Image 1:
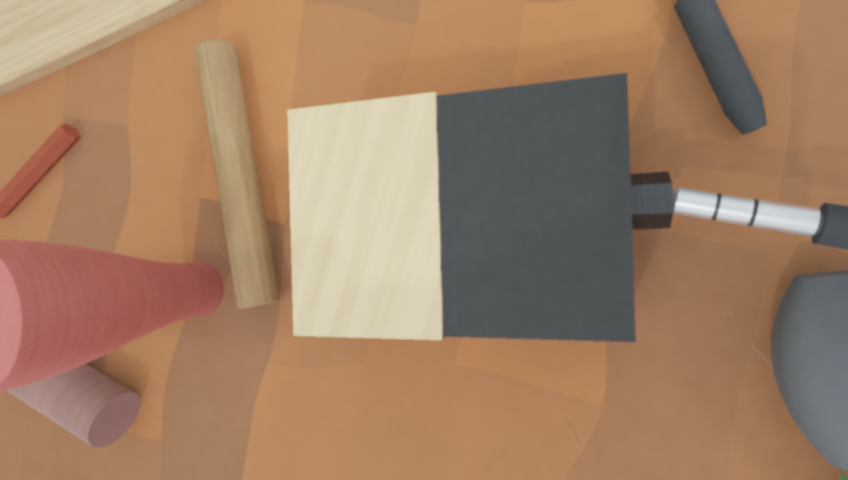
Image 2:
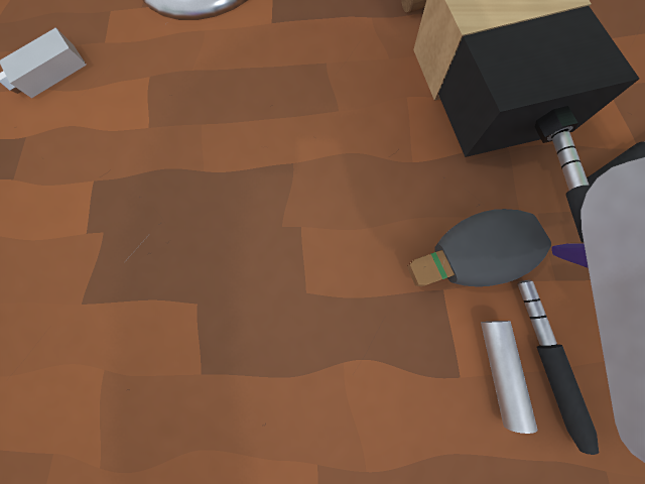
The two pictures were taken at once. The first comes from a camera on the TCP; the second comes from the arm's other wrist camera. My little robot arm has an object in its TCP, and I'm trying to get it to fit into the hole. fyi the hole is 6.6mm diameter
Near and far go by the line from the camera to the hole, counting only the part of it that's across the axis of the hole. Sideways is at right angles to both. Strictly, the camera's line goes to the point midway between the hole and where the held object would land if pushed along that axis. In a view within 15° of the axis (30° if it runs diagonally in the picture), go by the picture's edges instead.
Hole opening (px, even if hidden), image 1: [669, 199]
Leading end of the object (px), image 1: [672, 199]
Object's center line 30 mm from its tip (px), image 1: [819, 223]
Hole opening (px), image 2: [559, 133]
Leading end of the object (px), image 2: [560, 134]
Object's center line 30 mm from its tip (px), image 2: [580, 190]
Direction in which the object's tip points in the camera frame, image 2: [0.03, -0.94, 0.34]
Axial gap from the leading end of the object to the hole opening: 0.06 cm
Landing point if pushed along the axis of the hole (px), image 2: [559, 133]
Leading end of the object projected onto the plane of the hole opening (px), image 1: [669, 199]

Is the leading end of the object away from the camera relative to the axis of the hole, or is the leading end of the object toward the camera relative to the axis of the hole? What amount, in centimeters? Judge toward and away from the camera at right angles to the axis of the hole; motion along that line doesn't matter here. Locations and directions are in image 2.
0.00 cm

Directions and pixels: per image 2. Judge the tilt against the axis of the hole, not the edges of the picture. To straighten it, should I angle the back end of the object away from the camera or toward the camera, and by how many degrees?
Away from the camera, 13 degrees

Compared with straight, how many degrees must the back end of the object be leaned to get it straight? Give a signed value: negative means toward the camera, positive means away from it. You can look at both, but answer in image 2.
+13°

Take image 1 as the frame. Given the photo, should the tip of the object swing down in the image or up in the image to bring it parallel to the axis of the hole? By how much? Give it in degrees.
Down, 13°

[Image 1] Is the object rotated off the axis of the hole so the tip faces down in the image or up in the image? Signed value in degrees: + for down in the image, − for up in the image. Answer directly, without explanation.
-13
